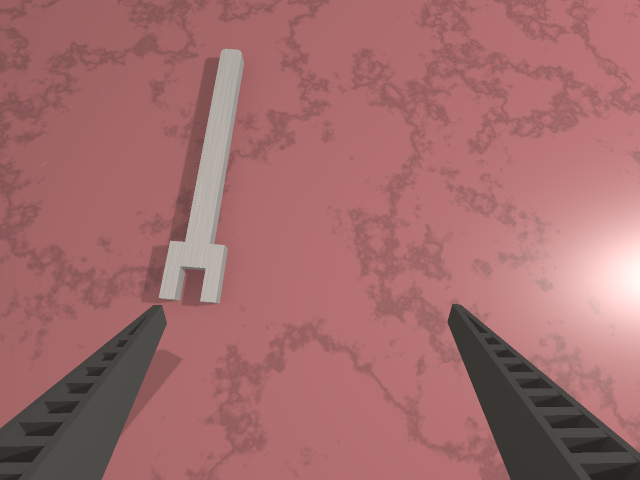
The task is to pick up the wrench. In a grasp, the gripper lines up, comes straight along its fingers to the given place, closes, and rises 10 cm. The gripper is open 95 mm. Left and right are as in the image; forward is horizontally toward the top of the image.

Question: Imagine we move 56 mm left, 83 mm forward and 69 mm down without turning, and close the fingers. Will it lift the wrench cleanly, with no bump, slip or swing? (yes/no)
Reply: yes

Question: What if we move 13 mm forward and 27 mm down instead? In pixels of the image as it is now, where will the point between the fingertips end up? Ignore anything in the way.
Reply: (309, 286)

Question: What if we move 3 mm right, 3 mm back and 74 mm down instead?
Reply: (315, 326)

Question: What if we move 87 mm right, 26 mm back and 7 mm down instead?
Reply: (563, 392)

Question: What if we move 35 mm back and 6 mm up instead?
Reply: (308, 435)

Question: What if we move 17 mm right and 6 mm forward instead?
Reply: (358, 294)

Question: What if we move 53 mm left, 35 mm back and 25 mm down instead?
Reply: (166, 412)

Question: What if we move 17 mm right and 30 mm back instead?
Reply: (362, 413)

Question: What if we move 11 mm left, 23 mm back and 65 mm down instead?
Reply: (287, 366)
